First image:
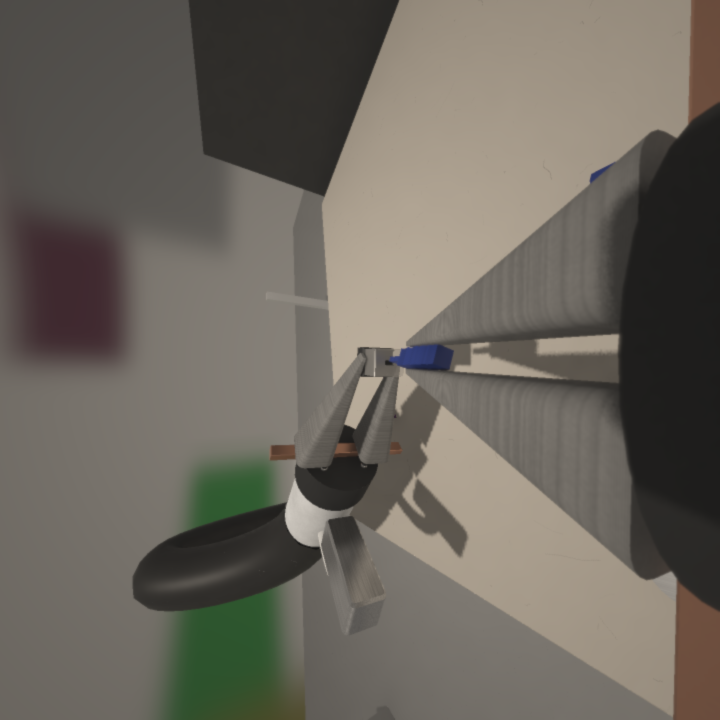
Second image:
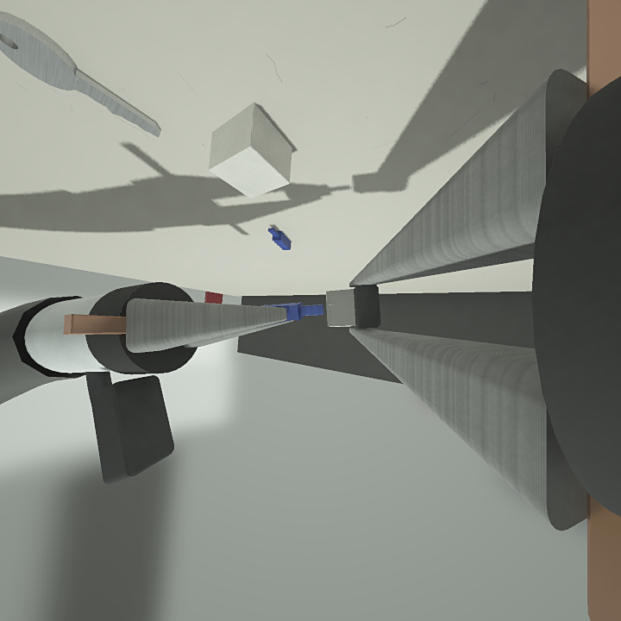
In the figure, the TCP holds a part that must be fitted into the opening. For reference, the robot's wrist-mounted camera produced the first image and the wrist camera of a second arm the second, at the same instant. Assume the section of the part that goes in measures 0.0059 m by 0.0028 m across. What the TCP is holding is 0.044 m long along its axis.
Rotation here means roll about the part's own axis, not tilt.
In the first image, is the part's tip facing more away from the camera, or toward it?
away
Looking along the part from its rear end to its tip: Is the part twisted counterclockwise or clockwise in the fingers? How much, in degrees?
17.0° clockwise
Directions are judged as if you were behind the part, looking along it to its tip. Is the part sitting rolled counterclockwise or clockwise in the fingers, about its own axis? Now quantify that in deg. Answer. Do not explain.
17.0° clockwise
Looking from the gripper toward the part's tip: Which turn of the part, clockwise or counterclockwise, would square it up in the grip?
counterclockwise
